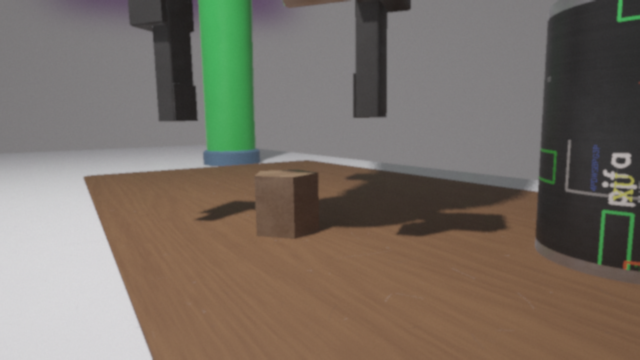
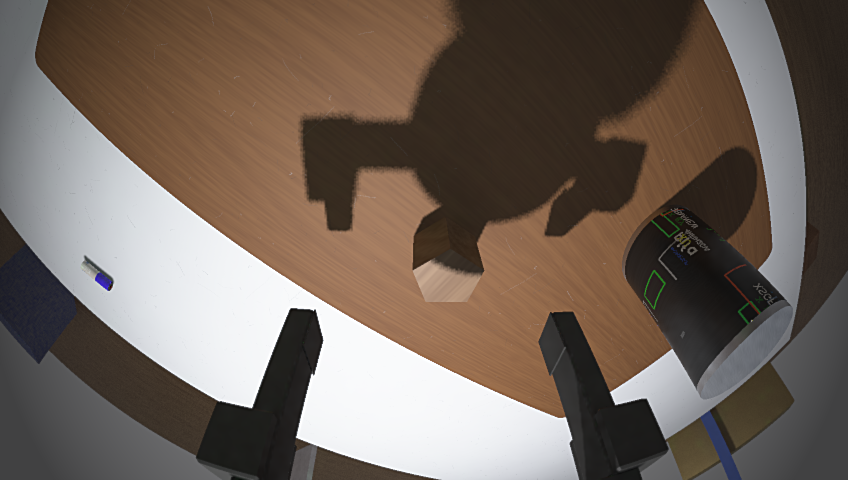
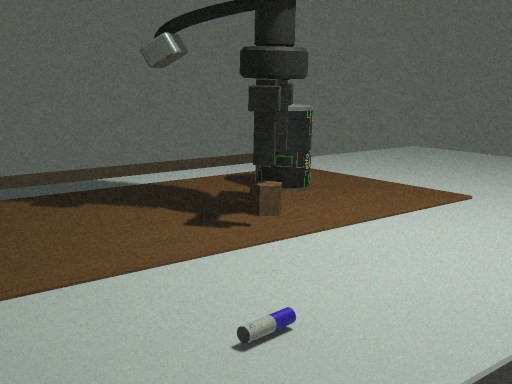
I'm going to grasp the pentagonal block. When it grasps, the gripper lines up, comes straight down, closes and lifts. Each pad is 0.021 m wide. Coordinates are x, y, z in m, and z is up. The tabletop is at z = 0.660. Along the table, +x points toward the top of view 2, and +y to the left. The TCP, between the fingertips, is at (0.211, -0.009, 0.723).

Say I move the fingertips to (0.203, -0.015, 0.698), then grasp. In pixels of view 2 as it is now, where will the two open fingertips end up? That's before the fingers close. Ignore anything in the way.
(344, 300) and (537, 302)

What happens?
The fingers miss it, and close on air.
